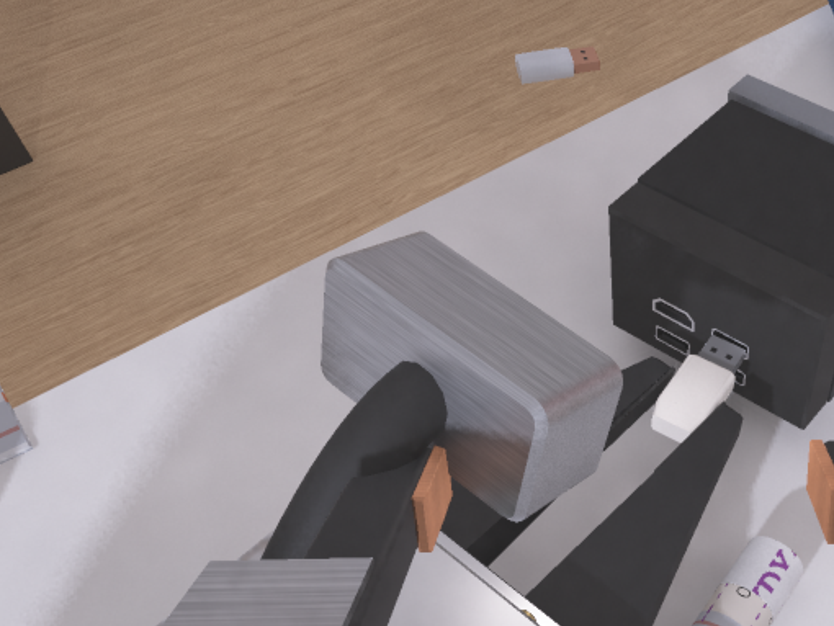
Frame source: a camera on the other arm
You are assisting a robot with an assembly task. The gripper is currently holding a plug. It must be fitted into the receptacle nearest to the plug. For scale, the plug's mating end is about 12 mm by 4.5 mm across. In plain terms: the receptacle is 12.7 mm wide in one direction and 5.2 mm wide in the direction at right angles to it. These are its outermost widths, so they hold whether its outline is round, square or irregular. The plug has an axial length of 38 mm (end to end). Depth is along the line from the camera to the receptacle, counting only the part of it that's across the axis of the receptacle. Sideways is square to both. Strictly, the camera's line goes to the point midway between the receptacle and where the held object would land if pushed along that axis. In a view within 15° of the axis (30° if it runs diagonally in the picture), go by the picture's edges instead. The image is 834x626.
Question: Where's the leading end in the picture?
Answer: [728, 346]
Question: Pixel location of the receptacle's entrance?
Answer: [729, 343]
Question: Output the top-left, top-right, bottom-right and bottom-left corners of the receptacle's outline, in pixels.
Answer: [713, 328], [747, 347], [746, 358], [712, 340]
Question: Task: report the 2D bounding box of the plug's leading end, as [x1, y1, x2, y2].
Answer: [710, 333, 746, 359]
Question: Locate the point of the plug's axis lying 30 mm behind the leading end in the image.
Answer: [684, 411]
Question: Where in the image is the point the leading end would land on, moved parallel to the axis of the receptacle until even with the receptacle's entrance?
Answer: [730, 344]
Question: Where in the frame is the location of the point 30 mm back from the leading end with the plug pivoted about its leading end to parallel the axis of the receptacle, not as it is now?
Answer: [672, 405]
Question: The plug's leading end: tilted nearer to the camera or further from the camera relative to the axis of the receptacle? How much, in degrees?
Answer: Further, 4°
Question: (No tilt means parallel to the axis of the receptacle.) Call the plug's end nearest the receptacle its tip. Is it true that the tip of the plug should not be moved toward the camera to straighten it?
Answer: No
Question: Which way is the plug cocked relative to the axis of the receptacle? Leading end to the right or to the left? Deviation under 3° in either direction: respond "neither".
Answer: Left
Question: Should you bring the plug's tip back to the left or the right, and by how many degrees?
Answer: The right, 7°
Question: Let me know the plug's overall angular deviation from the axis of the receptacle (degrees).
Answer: 8°
